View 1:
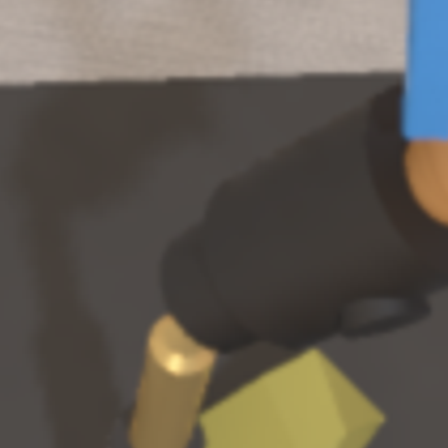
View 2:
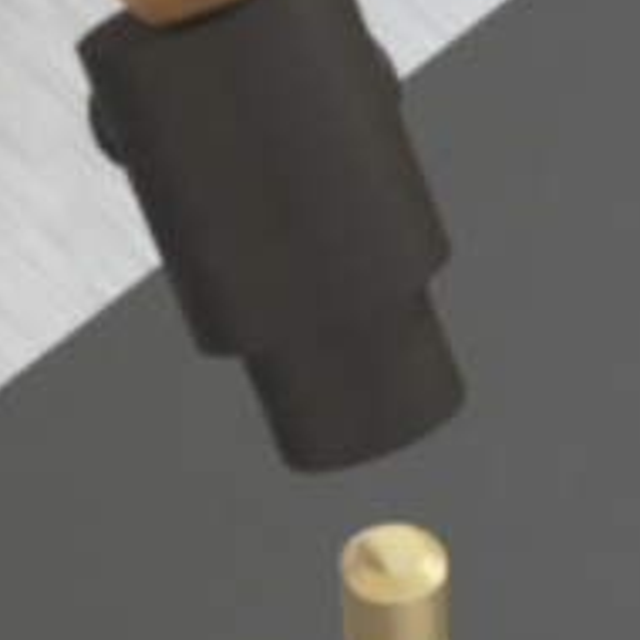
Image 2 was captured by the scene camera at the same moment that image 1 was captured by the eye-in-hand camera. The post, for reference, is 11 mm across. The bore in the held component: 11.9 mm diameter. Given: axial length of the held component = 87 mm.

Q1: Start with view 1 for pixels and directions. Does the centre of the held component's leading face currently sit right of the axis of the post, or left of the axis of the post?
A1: right
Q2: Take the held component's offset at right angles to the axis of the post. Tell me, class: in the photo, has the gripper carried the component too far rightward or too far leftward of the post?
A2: It has carried it too far rightward.
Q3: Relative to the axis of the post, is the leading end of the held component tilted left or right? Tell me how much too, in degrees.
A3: left, 32°
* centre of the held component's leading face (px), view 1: x=210, y=291
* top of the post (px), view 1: x=185, y=337
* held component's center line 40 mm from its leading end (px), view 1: x=397, y=199
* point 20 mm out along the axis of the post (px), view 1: x=199, y=283
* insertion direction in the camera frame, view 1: [-0.22, 0.42, 0.88]
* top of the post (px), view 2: x=392, y=551
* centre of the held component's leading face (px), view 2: x=374, y=427
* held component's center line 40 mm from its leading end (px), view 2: x=233, y=69
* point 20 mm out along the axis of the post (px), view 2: x=388, y=419
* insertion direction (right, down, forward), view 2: [0.04, 0.73, 0.68]
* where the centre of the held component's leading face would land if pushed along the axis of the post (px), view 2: x=378, y=540
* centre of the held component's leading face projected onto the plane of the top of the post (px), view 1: x=197, y=337
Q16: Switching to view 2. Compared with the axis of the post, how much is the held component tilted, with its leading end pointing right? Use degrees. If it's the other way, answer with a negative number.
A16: 18
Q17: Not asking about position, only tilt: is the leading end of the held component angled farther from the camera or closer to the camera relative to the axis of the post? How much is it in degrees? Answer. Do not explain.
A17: closer, 27°
